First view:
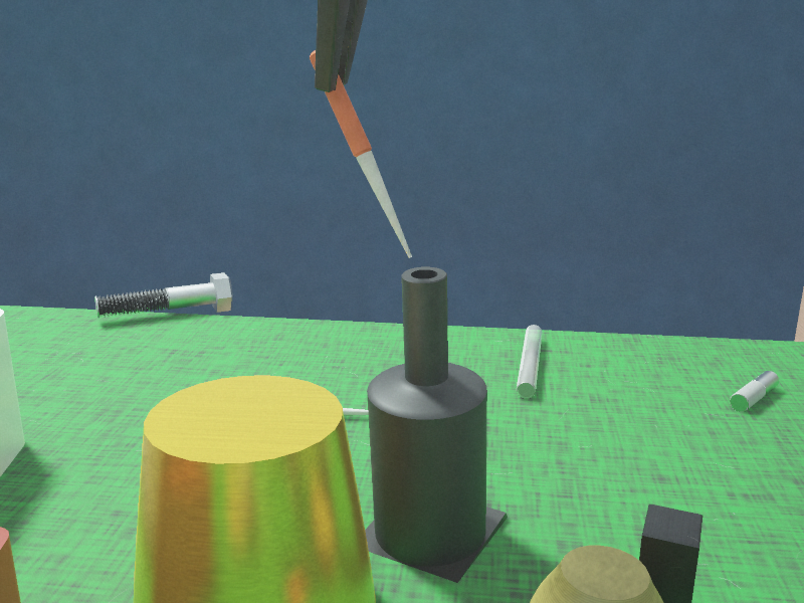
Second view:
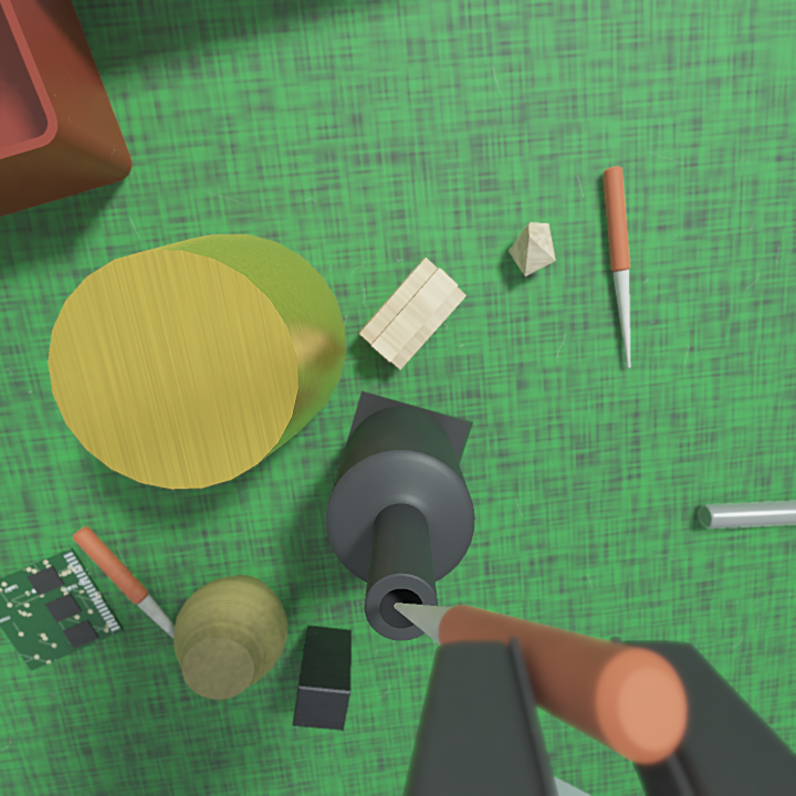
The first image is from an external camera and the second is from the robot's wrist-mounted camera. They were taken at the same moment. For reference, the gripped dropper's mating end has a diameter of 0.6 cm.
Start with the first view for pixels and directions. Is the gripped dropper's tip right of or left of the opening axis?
Left
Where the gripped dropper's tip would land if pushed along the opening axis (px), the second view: [396, 589]
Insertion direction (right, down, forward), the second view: [0.00, -0.18, 0.98]

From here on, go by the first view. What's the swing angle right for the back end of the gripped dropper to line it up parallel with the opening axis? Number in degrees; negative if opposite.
23

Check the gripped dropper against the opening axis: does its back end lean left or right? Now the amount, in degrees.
23° left
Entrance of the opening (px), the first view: [424, 274]
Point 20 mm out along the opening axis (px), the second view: [402, 671]
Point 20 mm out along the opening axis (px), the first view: [423, 219]
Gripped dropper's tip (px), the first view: [410, 257]
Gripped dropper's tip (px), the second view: [396, 606]
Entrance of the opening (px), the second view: [401, 608]
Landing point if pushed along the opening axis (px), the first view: [411, 274]
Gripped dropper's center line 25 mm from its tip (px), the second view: [430, 619]

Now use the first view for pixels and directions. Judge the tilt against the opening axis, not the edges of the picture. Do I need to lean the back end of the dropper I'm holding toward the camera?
Yes.

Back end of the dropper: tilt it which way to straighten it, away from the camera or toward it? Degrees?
Toward the camera, 19°
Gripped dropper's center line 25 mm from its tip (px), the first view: [381, 192]

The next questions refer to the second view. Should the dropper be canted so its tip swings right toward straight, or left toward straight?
Right
